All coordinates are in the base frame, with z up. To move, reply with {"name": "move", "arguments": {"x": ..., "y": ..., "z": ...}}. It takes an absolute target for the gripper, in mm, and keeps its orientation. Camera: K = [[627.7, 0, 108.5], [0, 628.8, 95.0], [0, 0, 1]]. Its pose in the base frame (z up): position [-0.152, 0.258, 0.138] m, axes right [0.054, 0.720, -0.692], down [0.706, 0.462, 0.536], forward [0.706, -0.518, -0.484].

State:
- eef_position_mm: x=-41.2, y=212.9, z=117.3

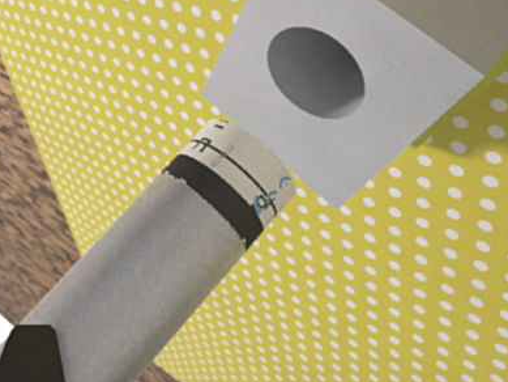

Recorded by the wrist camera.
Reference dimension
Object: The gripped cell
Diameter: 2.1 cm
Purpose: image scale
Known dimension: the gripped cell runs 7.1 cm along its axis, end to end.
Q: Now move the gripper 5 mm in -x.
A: {"name": "move", "arguments": {"x": -46.2, "y": 212.9, "z": 117.3}}
